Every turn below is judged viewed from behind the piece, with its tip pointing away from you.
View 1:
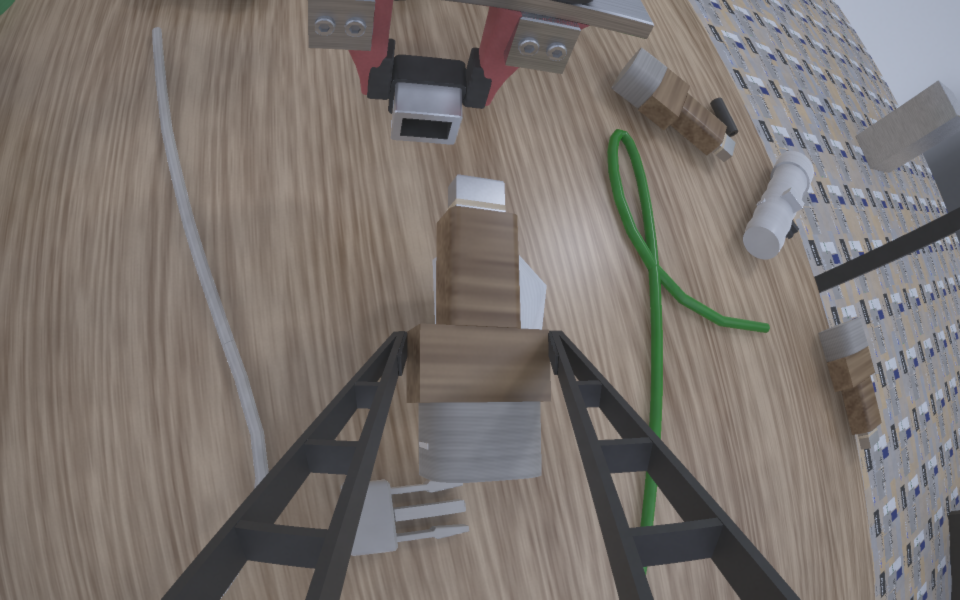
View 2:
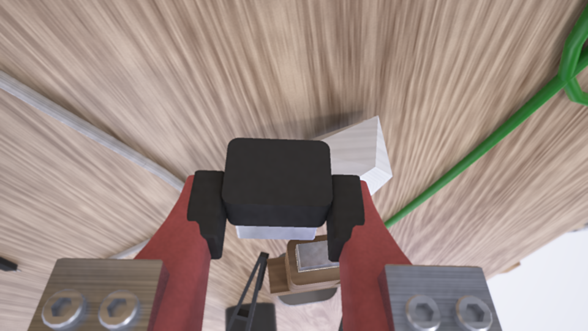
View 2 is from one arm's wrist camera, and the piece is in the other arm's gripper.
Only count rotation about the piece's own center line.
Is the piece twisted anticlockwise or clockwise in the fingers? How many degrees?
clockwise, 21°
